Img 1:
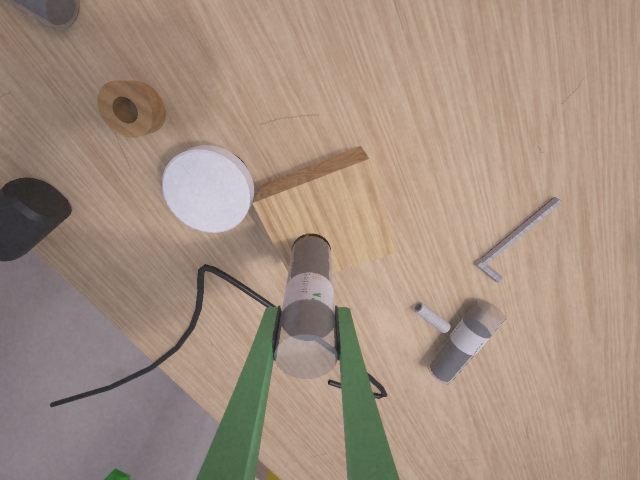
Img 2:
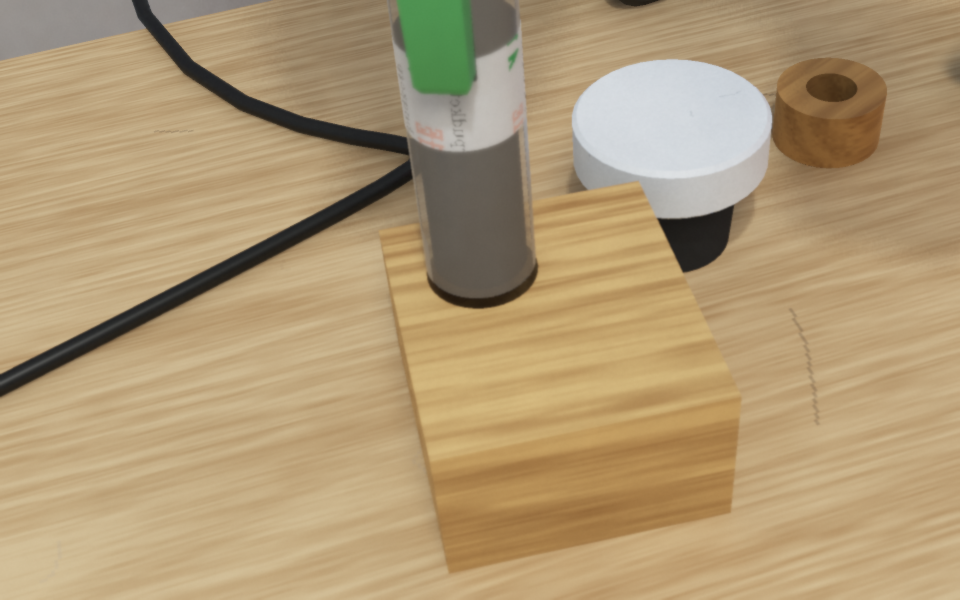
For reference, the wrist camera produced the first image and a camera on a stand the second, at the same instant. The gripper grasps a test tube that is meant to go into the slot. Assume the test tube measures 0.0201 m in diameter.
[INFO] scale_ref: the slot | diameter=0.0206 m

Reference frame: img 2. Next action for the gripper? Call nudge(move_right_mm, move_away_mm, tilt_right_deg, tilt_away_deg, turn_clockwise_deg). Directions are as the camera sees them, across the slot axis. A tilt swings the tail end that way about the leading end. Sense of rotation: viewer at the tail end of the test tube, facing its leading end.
nudge(0.1, 0.1, 0, 0, 0)
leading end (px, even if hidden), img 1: x=311, y=252
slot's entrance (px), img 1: x=311, y=251
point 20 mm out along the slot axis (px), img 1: x=310, y=272
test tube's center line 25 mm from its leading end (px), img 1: x=309, y=280
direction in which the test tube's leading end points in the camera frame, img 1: [0.00, -0.46, 0.89]
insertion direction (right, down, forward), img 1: [0.00, -0.46, 0.89]
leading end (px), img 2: x=481, y=263
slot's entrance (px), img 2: x=482, y=269
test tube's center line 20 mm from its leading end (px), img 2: x=472, y=178
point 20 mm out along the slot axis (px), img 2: x=473, y=184
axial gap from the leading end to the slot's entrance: 2 mm
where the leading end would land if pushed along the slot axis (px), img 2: x=481, y=270
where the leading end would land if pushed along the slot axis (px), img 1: x=311, y=251
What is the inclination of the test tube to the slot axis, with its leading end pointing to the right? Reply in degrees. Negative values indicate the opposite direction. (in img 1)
0
